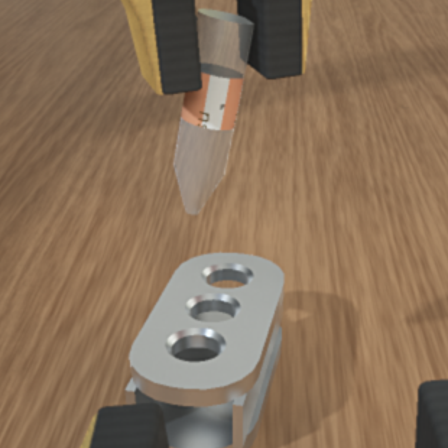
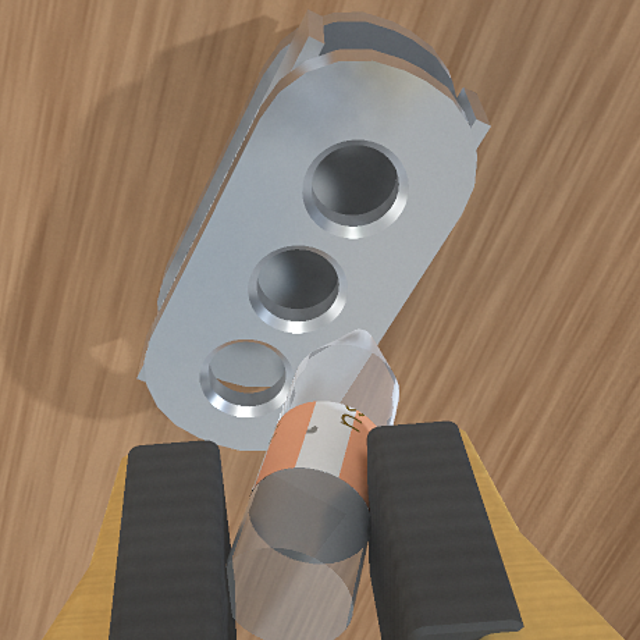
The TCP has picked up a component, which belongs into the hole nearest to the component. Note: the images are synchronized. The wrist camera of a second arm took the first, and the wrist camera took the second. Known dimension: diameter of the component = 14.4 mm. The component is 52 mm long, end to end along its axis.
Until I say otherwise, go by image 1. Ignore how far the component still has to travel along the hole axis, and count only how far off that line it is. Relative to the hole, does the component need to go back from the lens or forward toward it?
Forward toward the lens, 5.0 mm.

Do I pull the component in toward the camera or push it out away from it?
Pull it in toward the camera, 5.0 mm.

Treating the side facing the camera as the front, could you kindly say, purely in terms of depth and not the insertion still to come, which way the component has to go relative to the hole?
Toward the front

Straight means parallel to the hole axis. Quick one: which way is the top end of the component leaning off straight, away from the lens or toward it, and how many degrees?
Away from the lens, 2°

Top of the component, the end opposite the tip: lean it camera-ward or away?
Camera-ward

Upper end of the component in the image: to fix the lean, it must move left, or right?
left

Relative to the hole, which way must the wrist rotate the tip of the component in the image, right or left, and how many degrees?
Right, 11 degrees
